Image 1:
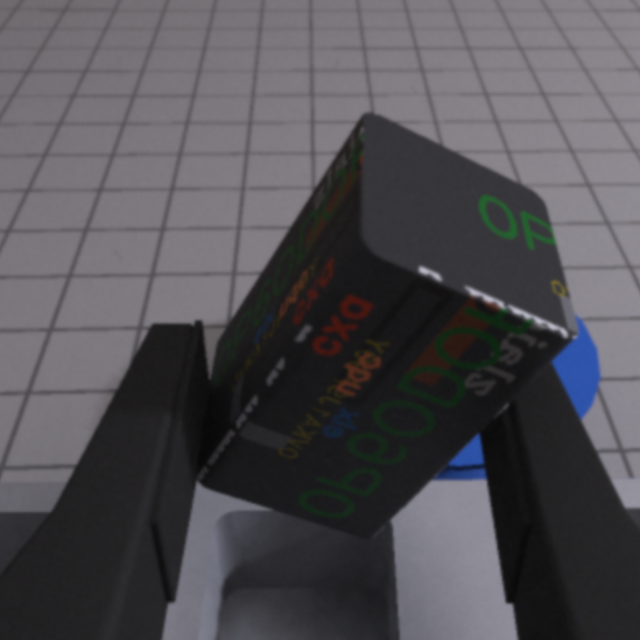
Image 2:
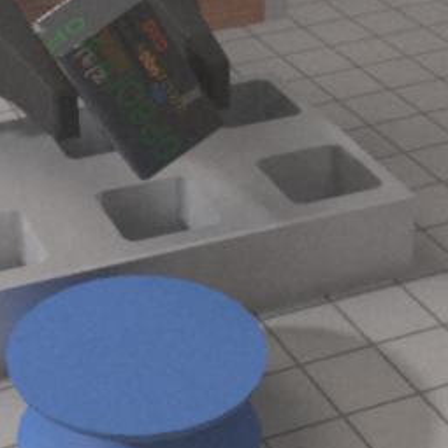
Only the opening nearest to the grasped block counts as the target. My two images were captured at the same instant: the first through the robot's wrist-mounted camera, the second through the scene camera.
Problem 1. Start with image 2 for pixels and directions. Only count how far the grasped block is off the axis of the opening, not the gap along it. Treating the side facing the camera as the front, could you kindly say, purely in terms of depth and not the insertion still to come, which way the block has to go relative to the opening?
Toward the back
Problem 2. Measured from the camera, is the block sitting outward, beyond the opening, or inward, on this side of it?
Inward
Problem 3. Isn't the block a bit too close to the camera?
Yes
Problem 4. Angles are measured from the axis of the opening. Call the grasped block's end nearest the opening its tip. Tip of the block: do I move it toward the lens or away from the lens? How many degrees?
Toward the lens, 7°
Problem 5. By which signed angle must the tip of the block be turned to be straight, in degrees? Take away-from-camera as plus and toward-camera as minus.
-7°
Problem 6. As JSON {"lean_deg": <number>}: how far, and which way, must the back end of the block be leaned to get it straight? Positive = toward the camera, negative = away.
{"lean_deg": -7}
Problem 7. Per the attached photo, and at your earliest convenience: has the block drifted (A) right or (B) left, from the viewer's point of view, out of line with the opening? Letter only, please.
A
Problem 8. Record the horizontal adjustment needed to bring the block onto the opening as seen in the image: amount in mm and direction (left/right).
3.1 mm left
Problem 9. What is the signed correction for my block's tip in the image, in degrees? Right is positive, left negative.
-27°
